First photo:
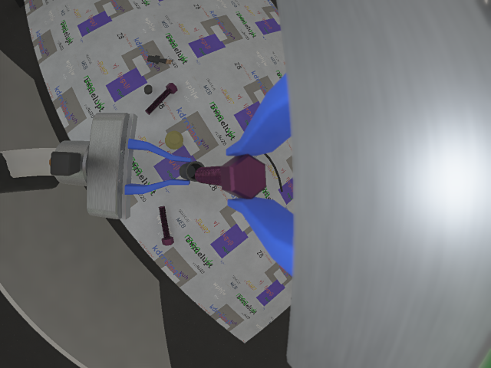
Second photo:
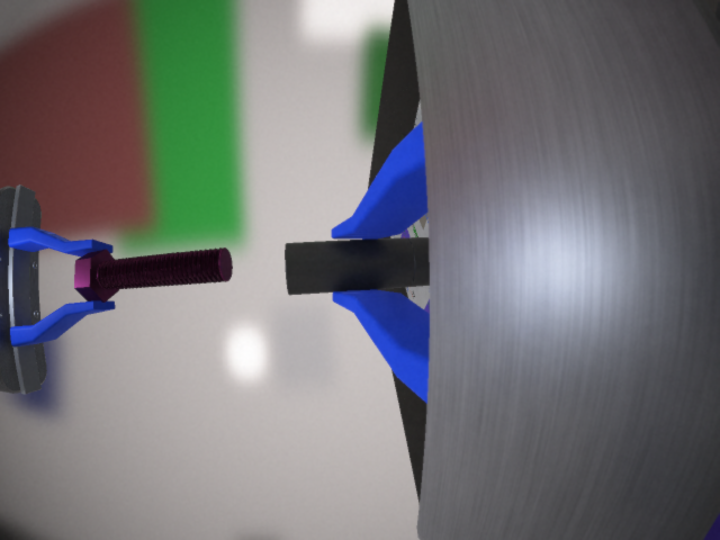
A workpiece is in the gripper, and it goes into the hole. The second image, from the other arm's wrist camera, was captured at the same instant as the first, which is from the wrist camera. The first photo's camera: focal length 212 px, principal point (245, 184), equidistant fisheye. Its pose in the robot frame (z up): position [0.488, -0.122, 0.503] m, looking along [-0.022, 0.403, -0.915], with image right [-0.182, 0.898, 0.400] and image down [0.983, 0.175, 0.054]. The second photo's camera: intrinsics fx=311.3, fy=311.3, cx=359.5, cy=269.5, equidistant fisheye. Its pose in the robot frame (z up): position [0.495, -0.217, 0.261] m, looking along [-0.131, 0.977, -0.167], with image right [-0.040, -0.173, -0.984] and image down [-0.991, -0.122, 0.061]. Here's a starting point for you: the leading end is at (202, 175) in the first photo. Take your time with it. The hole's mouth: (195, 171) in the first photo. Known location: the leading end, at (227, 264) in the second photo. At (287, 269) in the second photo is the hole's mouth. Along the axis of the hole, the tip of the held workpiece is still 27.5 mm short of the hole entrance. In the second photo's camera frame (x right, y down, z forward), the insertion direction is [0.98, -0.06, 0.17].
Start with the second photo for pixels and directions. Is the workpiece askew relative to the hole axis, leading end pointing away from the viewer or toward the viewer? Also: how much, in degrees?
Toward, 6°
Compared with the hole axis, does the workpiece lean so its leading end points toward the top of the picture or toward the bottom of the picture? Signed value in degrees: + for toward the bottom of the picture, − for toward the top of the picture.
-1
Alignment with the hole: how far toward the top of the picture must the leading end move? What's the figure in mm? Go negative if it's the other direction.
-4
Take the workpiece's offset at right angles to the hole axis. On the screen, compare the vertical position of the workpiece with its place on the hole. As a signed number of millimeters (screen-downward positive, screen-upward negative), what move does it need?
+4 mm
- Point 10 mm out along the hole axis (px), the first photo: (197, 171)
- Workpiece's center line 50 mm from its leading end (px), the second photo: (139, 272)
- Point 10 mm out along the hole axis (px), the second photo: (264, 270)
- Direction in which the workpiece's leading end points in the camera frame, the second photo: [1.00, -0.07, 0.06]
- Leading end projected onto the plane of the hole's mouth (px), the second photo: (286, 260)
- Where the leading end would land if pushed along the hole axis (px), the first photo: (197, 174)
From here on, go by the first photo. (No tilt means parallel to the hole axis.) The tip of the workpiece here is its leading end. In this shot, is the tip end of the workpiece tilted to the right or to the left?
It's tilted to the left.
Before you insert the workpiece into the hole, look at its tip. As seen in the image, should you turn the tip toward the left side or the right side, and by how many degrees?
The right side, 6 degrees
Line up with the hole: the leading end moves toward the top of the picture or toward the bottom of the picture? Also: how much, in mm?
Up, 4 mm
